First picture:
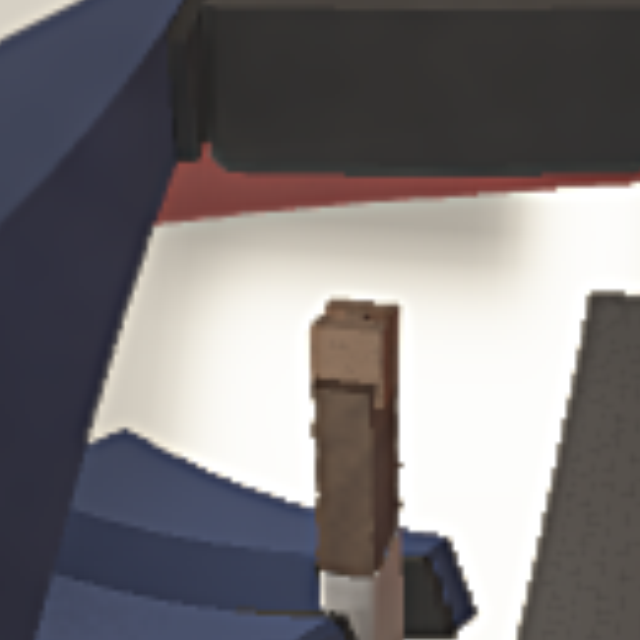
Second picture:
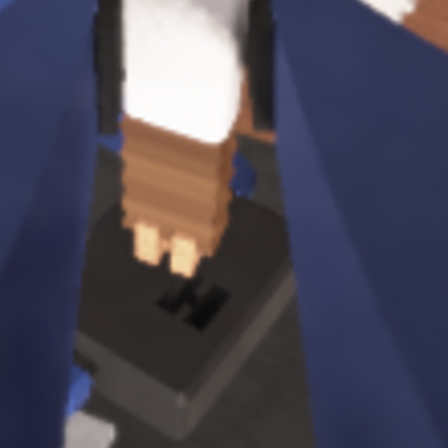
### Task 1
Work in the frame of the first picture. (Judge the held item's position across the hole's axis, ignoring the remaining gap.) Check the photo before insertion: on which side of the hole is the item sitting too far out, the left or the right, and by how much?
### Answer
The left, 5.8 mm
